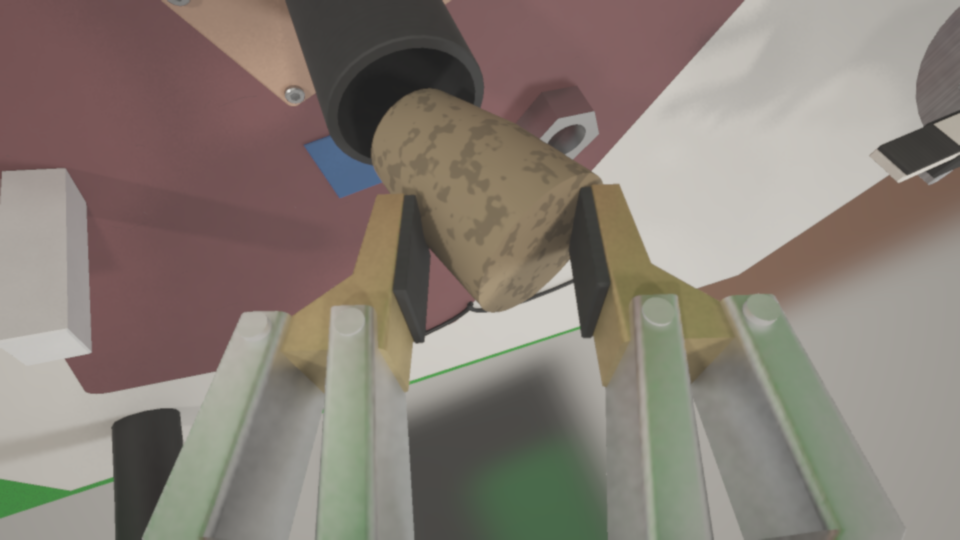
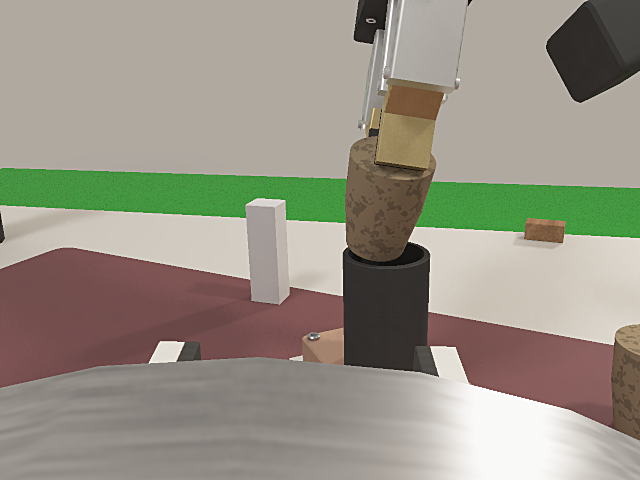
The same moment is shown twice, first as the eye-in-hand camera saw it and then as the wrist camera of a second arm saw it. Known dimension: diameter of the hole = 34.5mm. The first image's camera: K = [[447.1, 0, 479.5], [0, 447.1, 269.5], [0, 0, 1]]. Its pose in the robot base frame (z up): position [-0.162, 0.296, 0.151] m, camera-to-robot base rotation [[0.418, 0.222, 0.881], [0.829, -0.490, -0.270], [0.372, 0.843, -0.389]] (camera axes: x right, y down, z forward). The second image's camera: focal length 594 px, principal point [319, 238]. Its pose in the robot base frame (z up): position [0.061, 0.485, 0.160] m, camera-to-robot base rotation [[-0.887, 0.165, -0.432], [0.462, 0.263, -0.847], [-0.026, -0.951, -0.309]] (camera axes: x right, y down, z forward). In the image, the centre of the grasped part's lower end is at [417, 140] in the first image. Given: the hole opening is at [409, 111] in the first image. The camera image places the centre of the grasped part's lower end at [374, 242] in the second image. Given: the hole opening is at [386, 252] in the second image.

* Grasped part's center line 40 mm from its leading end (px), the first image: [529, 235]
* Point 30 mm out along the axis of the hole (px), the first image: [452, 209]
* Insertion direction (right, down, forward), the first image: [-0.37, -0.84, 0.39]
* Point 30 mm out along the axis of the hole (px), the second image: [386, 188]
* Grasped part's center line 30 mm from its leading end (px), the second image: [386, 186]
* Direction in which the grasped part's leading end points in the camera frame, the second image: [-0.11, 0.79, 0.60]
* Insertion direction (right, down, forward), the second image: [0.03, 0.95, 0.31]
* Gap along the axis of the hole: 4.8 mm
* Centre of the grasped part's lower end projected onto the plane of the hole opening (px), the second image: [374, 252]
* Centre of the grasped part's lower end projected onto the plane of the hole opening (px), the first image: [411, 126]
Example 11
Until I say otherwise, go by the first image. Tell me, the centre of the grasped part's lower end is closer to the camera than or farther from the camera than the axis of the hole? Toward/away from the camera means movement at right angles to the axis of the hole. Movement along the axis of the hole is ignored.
Farther
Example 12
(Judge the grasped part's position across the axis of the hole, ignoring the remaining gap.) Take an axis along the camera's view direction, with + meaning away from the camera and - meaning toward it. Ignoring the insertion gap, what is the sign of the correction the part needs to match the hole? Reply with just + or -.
-
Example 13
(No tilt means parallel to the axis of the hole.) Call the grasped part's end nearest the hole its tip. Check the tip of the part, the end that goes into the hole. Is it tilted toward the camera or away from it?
Away from it
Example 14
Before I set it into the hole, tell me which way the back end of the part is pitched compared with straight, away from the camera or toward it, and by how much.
Toward the camera by 5°
